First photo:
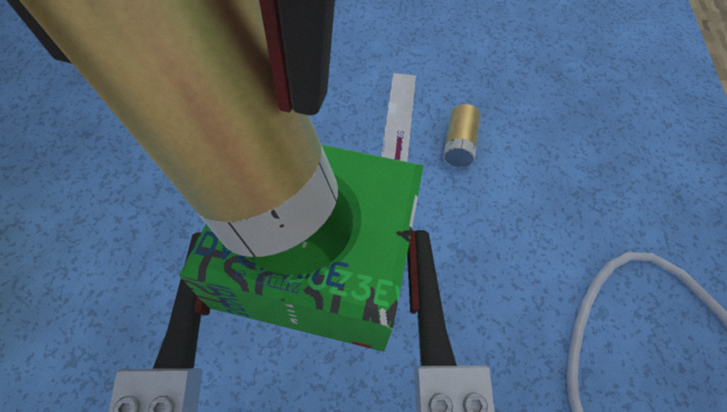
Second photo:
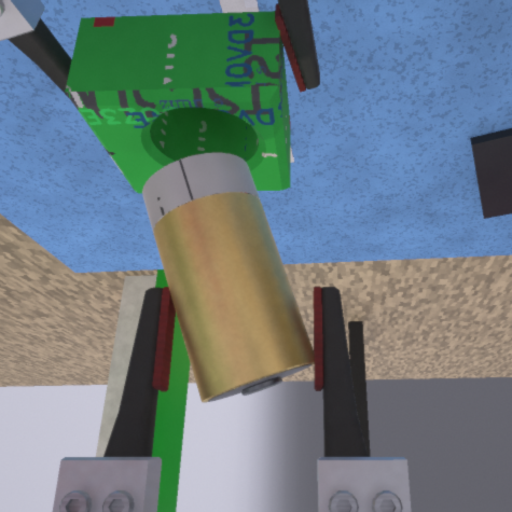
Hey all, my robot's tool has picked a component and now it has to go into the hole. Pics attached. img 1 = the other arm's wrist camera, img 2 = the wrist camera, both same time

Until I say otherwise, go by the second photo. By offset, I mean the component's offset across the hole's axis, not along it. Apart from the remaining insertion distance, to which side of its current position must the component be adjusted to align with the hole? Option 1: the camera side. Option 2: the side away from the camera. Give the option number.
2

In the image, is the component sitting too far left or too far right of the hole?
Left

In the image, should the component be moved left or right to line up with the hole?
Right

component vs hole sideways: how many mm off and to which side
1 mm, left

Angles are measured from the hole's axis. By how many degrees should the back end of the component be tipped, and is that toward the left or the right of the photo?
20°, toward the left.

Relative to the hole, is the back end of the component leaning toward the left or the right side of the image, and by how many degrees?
Toward the right side, 20 degrees

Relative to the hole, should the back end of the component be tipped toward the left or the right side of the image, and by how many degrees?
Toward the left side, 20 degrees
